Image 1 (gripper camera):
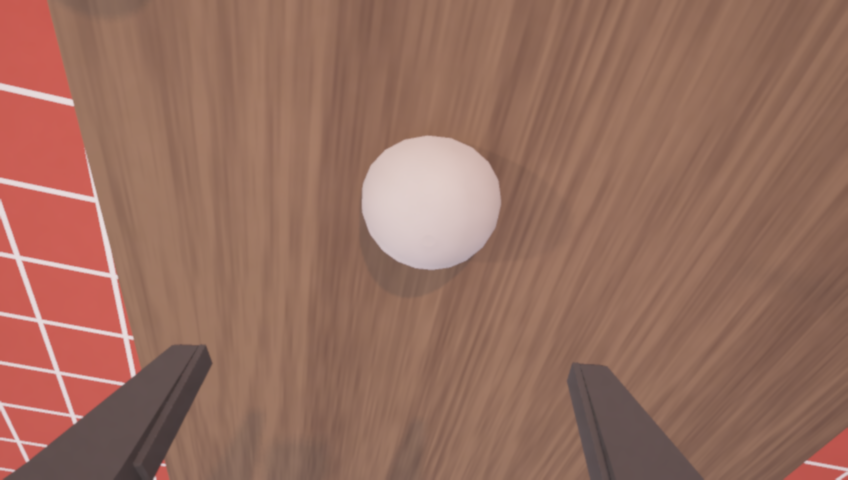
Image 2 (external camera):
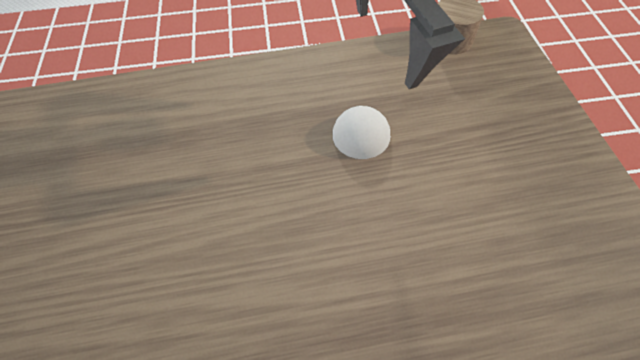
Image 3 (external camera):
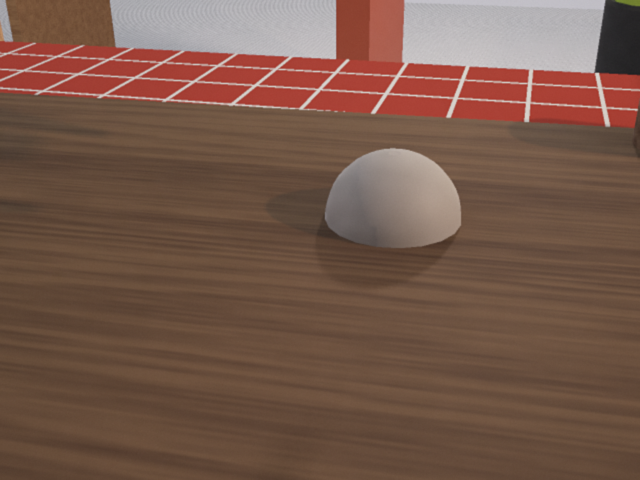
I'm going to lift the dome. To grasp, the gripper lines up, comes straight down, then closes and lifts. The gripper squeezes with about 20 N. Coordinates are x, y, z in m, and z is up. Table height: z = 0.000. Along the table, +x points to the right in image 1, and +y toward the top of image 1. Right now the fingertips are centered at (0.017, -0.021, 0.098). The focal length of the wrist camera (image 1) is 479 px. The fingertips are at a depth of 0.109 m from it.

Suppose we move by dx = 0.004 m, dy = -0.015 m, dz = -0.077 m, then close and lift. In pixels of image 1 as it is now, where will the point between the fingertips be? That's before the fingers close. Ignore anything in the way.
(422, 225)

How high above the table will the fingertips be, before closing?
0.021 m

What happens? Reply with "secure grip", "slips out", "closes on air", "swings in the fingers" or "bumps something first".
slips out

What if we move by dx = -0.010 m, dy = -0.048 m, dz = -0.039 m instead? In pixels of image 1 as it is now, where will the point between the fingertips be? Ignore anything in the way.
(378, 364)

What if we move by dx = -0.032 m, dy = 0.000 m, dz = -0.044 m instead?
(300, 243)

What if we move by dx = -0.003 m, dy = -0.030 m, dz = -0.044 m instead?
(398, 317)
